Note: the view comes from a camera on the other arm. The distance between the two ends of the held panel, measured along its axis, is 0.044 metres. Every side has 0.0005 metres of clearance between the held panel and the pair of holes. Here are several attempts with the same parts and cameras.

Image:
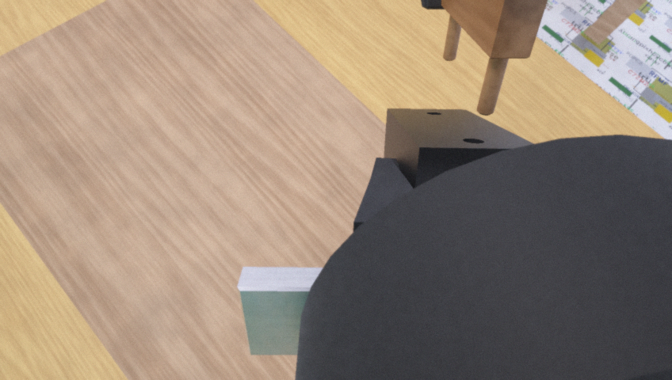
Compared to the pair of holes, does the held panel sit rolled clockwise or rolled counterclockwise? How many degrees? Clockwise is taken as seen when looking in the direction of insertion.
clockwise, 1 degree

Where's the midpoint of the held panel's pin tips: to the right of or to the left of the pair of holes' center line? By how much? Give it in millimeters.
right, 2.3 mm

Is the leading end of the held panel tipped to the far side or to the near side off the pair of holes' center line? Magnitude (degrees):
far side, 17 degrees

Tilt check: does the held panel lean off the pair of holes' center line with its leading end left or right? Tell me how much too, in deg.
left, 4 degrees

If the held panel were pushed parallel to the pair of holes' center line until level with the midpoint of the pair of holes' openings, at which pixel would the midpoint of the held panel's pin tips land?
(458,123)

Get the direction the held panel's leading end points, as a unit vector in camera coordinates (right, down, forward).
[0.02, 0.78, 0.63]

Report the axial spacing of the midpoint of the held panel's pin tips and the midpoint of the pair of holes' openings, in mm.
12.3 mm

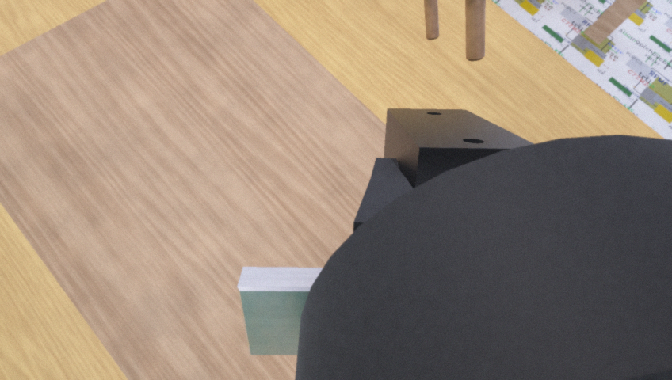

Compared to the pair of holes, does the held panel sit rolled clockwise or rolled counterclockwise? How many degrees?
counterclockwise, 1 degree

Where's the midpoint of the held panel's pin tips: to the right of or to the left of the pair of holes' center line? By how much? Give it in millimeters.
left, 2.9 mm

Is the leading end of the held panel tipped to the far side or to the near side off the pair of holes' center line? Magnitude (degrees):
far side, 11 degrees

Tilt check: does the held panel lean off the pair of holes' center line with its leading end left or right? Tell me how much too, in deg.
right, 9 degrees

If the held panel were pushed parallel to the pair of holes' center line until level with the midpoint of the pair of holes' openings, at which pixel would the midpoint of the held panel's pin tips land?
(441,123)

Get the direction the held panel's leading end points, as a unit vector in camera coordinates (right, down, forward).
[0.18, 0.85, 0.49]

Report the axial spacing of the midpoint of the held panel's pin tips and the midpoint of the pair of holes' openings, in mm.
22.1 mm

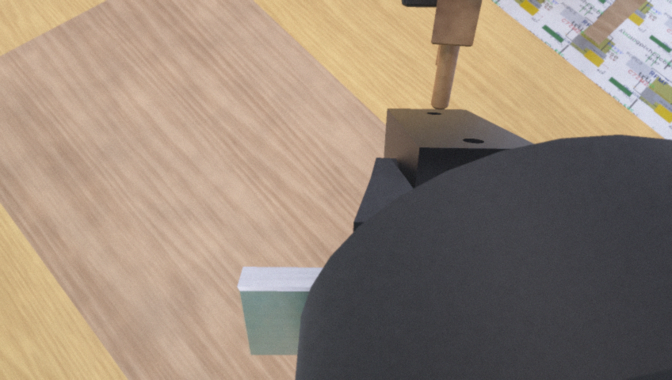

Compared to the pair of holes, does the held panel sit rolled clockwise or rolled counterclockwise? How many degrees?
clockwise, 15 degrees

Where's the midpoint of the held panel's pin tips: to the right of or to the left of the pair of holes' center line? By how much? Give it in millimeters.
left, 4.4 mm

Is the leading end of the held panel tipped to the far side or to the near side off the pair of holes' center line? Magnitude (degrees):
far side, 11 degrees

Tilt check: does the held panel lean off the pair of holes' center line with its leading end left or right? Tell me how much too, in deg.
left, 3 degrees

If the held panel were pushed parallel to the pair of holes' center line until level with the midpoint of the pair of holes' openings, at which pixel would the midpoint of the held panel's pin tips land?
(435,124)

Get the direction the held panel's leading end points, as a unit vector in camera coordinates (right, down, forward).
[-0.02, 0.83, 0.56]

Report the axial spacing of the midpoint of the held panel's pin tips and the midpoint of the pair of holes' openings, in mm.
12.1 mm

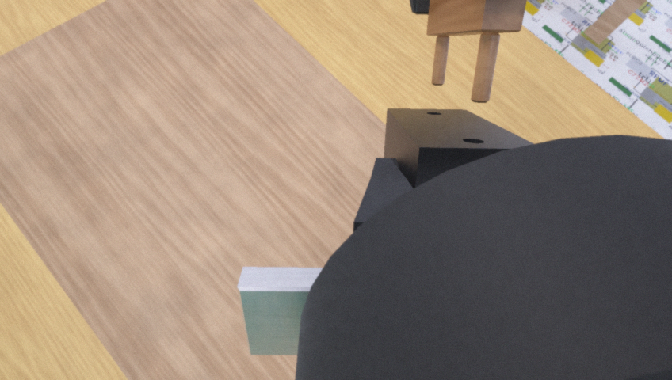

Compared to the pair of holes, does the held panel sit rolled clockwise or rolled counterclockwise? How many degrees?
0 degrees

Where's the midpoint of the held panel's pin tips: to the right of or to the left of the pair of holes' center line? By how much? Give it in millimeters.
0.0 mm

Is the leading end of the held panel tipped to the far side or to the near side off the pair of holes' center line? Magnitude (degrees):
0 degrees

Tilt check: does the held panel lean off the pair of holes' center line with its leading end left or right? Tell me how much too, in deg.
0 degrees

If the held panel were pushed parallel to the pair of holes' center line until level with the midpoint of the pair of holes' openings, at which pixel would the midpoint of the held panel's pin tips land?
(450,124)

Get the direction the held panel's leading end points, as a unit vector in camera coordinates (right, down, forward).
[-0.02, 0.93, 0.37]

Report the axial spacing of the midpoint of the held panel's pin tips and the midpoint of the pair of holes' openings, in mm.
9.8 mm

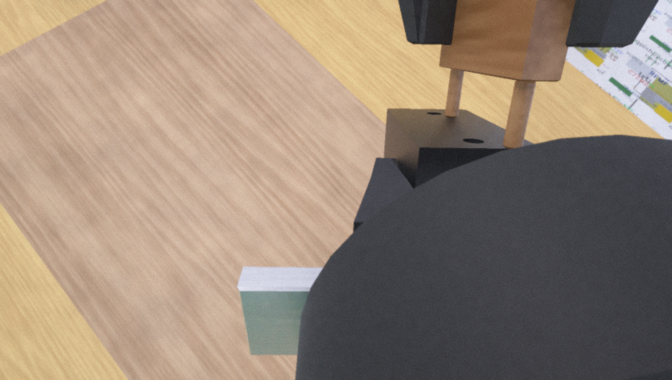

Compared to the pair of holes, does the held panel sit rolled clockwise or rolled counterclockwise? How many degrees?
counterclockwise, 4 degrees

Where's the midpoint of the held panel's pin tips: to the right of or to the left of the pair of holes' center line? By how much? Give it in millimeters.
right, 7.4 mm

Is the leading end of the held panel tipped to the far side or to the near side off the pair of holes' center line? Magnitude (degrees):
0 degrees

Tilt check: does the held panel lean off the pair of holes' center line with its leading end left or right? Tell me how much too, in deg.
0 degrees

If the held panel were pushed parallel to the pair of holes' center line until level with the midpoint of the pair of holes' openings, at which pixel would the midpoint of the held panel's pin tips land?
(476,130)

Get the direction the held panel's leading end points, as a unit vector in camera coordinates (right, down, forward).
[-0.02, 0.93, 0.37]

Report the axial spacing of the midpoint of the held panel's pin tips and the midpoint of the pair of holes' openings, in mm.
0.1 mm

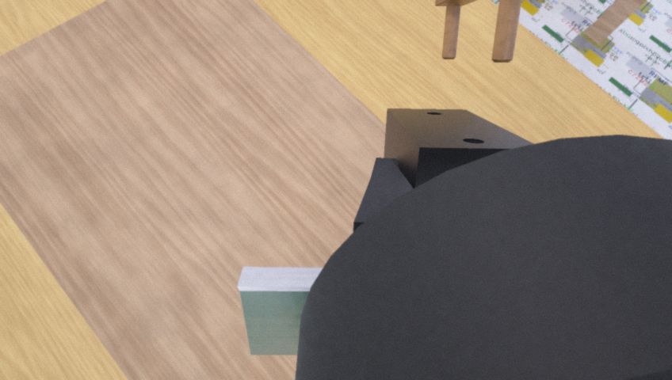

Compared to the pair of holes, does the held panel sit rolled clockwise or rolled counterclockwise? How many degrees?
0 degrees

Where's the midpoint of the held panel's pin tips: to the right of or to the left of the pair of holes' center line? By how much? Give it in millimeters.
right, 2.9 mm

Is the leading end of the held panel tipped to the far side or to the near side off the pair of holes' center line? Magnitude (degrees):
near side, 1 degree

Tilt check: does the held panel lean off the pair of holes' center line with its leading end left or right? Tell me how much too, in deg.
right, 2 degrees

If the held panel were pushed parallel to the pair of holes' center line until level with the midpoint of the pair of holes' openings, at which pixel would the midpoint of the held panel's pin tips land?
(460,130)

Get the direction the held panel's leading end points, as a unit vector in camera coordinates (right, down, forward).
[0.01, 0.94, 0.35]

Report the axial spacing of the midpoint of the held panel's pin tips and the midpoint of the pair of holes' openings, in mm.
19.0 mm

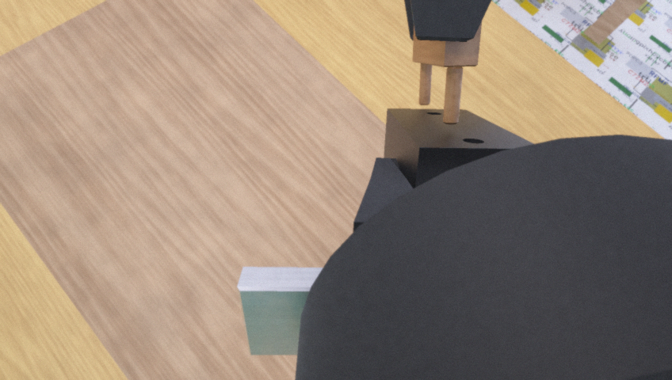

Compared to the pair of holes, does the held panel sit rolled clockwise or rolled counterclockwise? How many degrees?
clockwise, 2 degrees

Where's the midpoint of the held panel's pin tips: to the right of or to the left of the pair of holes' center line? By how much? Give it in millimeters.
left, 5.1 mm

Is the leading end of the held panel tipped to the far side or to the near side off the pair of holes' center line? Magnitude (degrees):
0 degrees

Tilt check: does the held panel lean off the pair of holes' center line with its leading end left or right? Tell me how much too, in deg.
right, 3 degrees

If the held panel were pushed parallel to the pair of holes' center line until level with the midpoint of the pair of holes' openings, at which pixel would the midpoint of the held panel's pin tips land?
(435,116)

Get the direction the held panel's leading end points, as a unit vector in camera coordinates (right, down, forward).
[0.03, 0.93, 0.36]

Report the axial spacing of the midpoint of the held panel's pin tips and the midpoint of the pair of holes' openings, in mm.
1.3 mm

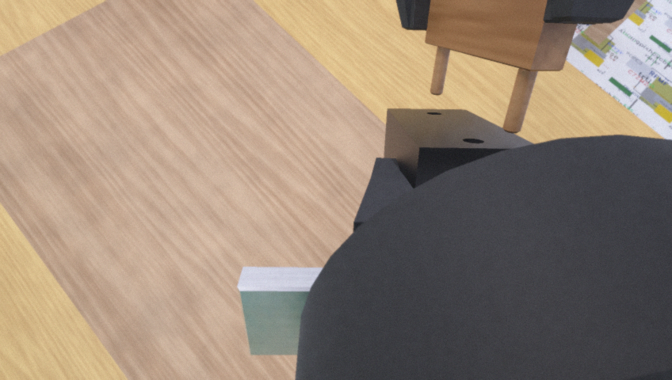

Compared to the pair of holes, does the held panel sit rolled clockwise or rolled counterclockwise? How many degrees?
counterclockwise, 15 degrees

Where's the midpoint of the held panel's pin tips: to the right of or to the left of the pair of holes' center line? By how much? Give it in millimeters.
right, 4.3 mm

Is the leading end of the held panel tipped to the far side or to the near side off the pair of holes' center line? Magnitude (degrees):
far side, 5 degrees

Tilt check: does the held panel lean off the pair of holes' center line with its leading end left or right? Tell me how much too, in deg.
left, 3 degrees

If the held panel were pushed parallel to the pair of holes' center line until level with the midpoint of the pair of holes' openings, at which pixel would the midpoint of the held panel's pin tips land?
(465,125)

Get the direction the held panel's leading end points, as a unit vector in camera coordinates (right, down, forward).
[-0.04, 0.88, 0.47]

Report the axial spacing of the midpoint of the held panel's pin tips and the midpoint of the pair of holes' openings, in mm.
4.7 mm
